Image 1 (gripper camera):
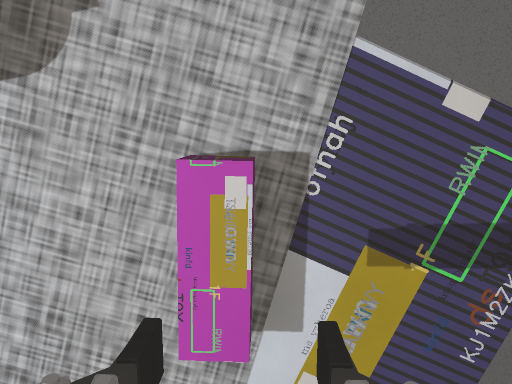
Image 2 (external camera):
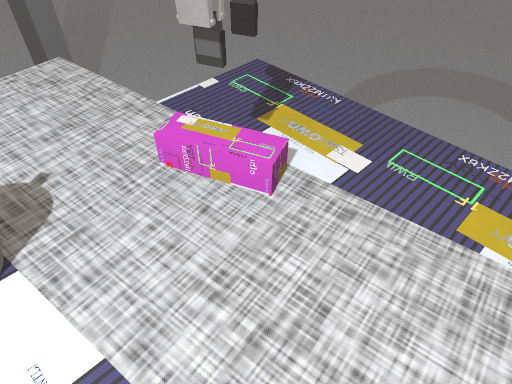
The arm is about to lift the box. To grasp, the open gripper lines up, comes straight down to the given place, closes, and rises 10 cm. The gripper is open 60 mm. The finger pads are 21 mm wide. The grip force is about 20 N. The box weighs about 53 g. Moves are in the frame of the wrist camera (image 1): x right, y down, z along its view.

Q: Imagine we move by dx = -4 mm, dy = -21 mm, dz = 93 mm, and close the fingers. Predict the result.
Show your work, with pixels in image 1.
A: Open fingertips: (192, 253) and (287, 255)
Their height above the table: 23 mm
Way in: a finger hits the box at (177, 243).
Answer: A finger hits the box on the way in.
